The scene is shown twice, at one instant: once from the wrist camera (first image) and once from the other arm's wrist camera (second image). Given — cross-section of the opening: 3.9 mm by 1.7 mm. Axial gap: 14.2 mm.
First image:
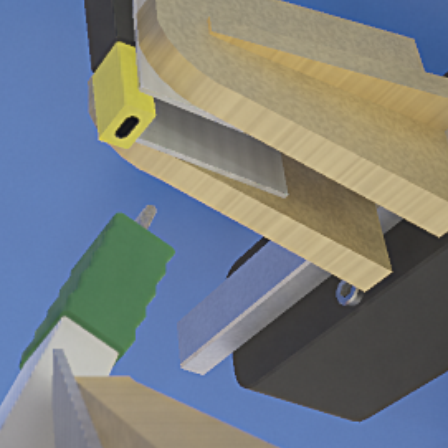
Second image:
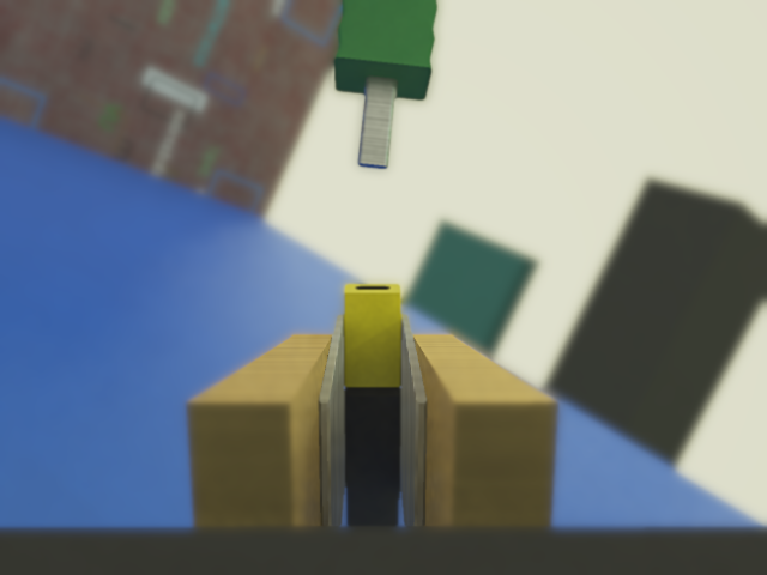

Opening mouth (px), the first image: [126, 127]
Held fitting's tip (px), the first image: [145, 215]
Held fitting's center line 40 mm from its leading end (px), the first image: [29, 437]
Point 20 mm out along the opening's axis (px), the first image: [143, 252]
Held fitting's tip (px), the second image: [372, 166]
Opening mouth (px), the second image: [372, 287]
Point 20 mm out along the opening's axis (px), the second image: [372, 112]
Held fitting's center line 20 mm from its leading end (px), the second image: [389, 7]
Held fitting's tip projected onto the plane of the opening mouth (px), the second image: [372, 290]
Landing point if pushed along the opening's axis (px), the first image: [134, 129]
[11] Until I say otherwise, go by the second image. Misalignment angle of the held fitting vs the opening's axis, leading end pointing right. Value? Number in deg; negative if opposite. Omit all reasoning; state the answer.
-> -6
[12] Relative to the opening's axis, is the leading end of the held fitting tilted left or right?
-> Left
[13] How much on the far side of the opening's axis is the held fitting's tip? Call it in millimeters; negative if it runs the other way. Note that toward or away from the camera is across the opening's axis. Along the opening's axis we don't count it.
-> -1
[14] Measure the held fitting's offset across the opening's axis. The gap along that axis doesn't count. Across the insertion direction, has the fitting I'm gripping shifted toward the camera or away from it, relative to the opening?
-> It has shifted toward the camera.
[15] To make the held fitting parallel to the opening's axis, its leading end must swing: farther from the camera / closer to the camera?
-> Farther
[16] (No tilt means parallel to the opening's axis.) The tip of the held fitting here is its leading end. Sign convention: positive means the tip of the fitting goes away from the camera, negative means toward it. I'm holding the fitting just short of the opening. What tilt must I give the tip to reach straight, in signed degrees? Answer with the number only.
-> 29
